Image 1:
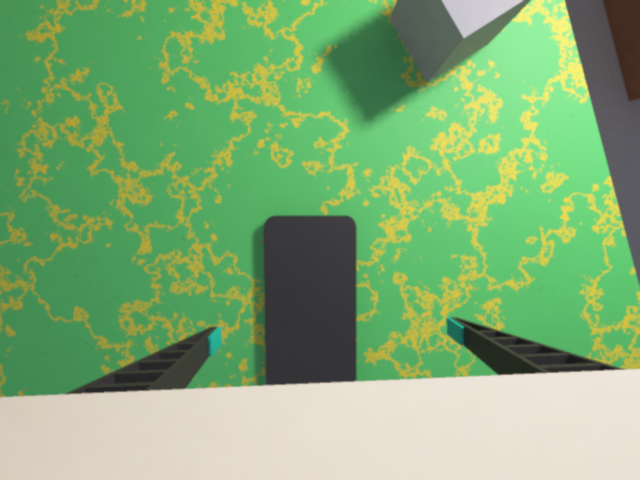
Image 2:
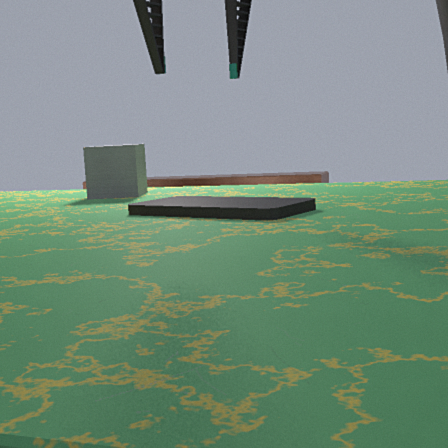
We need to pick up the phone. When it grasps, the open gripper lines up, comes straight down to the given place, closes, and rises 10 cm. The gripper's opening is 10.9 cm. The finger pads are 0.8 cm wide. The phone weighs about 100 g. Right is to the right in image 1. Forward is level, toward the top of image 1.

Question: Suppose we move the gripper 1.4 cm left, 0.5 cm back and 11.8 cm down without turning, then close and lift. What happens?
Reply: It's held firmly, and lifts cleanly.
